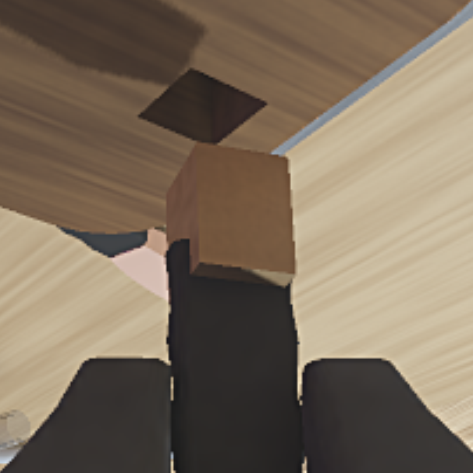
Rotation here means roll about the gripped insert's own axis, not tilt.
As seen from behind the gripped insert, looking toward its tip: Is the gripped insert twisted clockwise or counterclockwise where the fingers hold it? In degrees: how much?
Clockwise, 18 degrees
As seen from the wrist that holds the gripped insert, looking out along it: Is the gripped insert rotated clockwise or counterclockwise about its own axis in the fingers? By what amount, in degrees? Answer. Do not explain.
Clockwise, 18 degrees
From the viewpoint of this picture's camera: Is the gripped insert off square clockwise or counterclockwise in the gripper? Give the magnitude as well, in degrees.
Clockwise, 18 degrees
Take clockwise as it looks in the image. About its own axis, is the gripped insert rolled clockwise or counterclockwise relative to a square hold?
Clockwise
